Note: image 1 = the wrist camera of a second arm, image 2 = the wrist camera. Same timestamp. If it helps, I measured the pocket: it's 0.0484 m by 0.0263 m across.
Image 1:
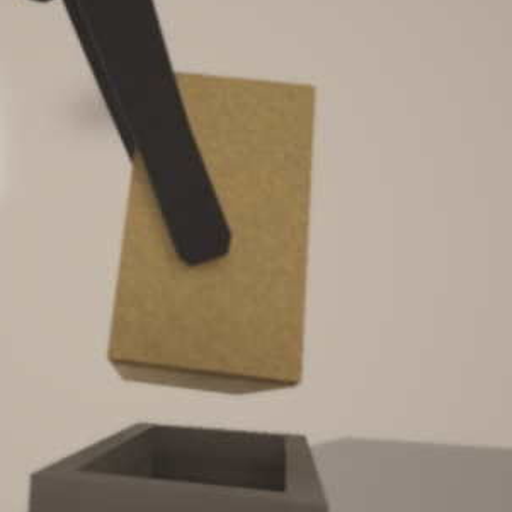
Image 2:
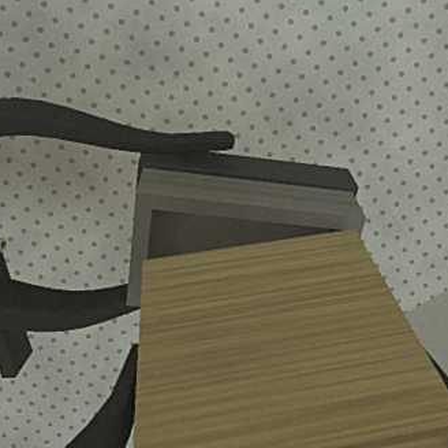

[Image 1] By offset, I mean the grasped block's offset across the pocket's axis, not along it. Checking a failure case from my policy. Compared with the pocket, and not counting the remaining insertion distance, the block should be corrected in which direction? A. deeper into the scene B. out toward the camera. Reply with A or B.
B

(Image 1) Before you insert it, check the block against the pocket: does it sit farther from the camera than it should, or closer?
Farther

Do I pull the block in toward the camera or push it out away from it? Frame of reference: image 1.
Pull it in toward the camera, 2.0 mm.

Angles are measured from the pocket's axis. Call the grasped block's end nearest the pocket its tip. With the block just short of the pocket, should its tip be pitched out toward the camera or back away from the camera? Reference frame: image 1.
Back away from the camera

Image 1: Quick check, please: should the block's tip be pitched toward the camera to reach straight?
No

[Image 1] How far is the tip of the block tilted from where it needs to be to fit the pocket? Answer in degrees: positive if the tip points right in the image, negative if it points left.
-4°

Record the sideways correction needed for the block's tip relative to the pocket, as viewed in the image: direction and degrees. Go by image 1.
Right, 4°

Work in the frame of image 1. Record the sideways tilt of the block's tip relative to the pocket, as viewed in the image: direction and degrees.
Left, 4°

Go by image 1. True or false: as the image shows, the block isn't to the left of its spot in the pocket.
False

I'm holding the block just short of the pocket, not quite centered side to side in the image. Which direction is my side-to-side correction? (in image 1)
Rightward.

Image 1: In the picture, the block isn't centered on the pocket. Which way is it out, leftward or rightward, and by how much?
Leftward, 2.4 mm
